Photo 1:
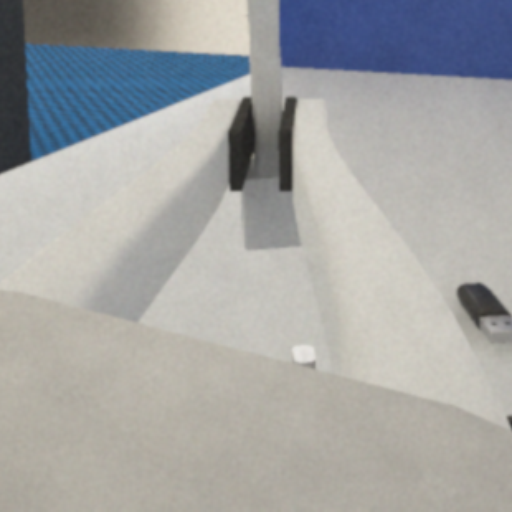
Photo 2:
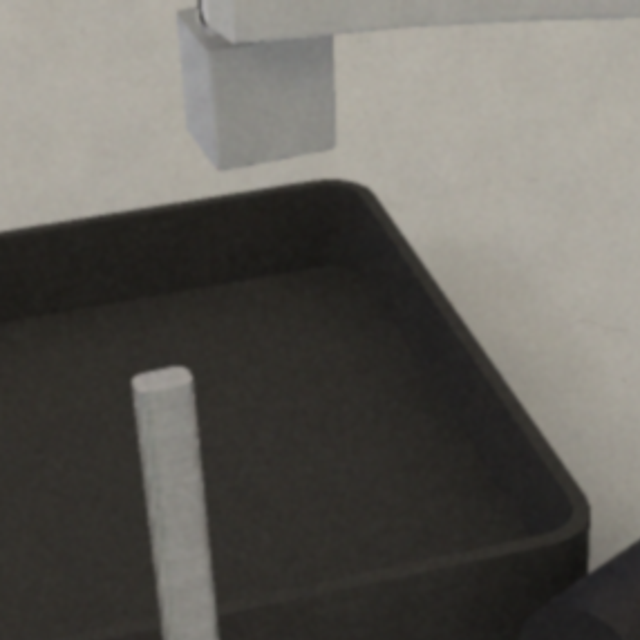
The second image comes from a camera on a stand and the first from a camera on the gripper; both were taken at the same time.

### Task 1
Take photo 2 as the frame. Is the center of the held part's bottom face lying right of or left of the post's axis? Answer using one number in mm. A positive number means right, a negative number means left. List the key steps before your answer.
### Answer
Leading end at (261, 139), post at (162, 379)
Gap along the axis ≈ 27.5 mm
Pushed straight on, it lands at (278, 386)
Its miss has a component of 115.7 px right
Scale that way ≈ 9.71 px/mm
Offset = 115.7 / 9.71 = 11.9 mm
Final answer: 11.9
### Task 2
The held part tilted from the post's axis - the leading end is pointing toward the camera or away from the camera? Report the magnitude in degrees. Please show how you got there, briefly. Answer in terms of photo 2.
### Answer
If it were straight, the held part would be seen about 65° from end-on
It's seen about 64° from end-on
Its rear end leans 65 - 64 = 1° toward the camera, so its leading end points away from the camera
Final answer: Away, 1°
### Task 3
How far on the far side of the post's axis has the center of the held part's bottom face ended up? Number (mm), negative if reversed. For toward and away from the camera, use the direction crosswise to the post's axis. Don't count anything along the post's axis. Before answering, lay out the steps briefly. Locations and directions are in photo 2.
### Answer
Photo 2: leading end at (261, 139), post at (162, 379)
Photo 1: leading end at (272, 235), post at (303, 353)
Let g be the gap along the axis, d the offset away from photo 2's camera, and s the offset to the right in photo 2
s ≈ 11.9 mm
In photo 2 it looks 21.6 mm out along the axis: 0.86 g + 0.52 d - 0.02 s = 21.6
In photo 1 it looks -5.1 mm across the axis (right is positive): 0.99 d - 0.15 s = -5.1
Solving: g = 27.4 mm, d = -3.3 mm
Final answer: -3.3
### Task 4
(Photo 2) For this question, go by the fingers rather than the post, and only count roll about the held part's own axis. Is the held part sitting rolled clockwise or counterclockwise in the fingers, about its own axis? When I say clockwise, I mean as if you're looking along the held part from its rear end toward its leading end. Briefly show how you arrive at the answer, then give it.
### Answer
Across its leading end, its midline runs from (200, 151) to (320, 127)
Square in the fingers, that would run from (198, 147) to (323, 131)
So it's rolled about 8° counterclockwise
Final answer: Counterclockwise
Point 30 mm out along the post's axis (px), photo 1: (302, 198)
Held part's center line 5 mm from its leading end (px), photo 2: (258, 90)
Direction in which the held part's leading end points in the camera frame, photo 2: [0.02, 0.79, 0.61]
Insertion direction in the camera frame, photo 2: [0.03, 0.81, 0.59]
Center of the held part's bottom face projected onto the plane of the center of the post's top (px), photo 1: (274, 387)
